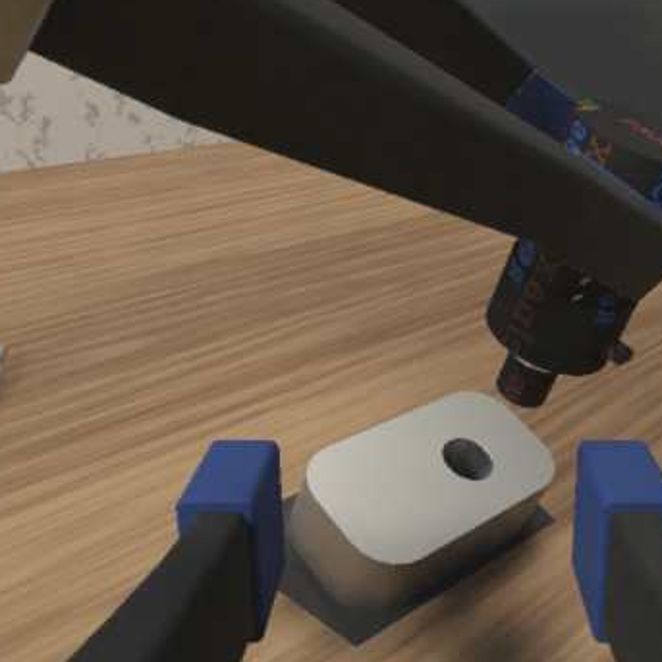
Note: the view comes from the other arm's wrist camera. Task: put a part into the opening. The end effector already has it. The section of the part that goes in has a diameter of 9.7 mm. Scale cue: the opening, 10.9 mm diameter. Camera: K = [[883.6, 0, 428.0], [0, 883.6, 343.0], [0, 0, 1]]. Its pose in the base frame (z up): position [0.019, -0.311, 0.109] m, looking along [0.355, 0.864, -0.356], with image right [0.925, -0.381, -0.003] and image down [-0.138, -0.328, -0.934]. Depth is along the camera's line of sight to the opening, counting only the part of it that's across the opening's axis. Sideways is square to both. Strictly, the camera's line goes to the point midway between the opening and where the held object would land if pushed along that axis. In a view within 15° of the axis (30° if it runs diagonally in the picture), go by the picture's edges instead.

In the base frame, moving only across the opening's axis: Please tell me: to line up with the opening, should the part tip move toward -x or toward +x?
+x

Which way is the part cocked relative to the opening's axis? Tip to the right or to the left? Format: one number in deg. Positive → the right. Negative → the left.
3

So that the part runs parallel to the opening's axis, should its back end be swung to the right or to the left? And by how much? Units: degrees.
3 deg right

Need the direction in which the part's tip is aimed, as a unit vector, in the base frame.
[-0.19, 0.32, -0.93]

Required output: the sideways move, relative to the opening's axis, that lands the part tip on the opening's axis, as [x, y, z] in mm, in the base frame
[1.5, 5.3, 2.1]

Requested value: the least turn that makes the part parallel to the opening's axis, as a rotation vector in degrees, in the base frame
[5, -1, -1]

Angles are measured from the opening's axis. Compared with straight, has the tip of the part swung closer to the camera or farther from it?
closer

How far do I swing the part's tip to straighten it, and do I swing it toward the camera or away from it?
5°, away from the camera

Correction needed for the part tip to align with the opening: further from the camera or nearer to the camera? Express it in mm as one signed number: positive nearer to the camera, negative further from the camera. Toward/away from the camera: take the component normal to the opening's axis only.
-5.1

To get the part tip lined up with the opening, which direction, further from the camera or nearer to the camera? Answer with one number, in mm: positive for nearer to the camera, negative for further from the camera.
-5.1
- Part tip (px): (520, 391)
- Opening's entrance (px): (468, 458)
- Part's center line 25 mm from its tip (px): (572, 278)
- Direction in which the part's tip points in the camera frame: [-0.30, 0.79, 0.54]
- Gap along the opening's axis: 25.9 mm
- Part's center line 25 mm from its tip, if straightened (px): (576, 286)
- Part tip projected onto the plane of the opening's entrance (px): (472, 481)
